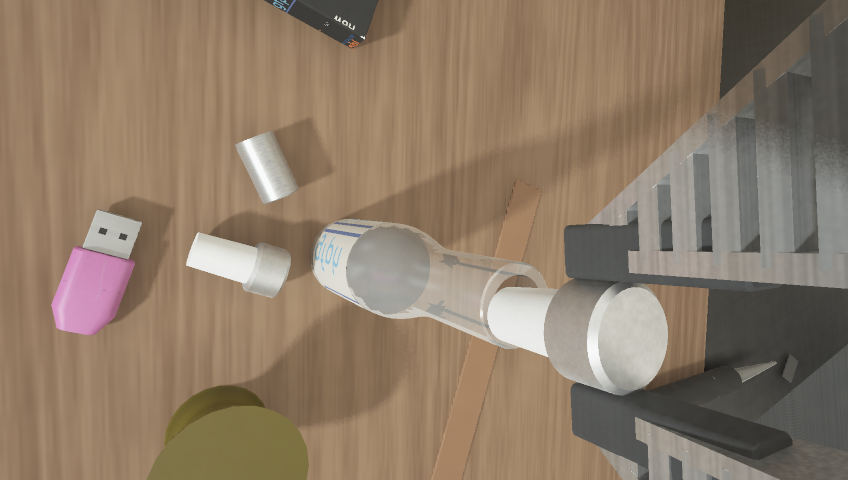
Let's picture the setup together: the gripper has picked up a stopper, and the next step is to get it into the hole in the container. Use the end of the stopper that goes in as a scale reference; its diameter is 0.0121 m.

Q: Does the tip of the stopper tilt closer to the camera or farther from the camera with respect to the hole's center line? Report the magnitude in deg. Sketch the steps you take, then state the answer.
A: If it were straight, the stopper would be seen about 41° from end-on
It's seen about 38° from end-on
Its tail end leans 41 - 38 = 3° closer to the camera, so its tip points farther from the camera
Answer: 3 degrees farther
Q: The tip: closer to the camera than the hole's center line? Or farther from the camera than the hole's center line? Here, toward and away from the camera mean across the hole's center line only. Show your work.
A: Tip at [509, 314], hole at [517, 305]
Gap along the axis ≈ 0.6 mm
Pushed straight in, it lands at [508, 313]
Its miss has a component of 6.7 px closer to the camera
Scale that way ≈ 3.86 px/mm
Offset = 6.7 / 3.86 = 1.7 mm
Answer: Closer
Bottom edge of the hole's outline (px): [508, 336]
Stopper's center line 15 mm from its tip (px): [564, 324]
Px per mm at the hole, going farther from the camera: 3.8
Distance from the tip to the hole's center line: 2.6 mm
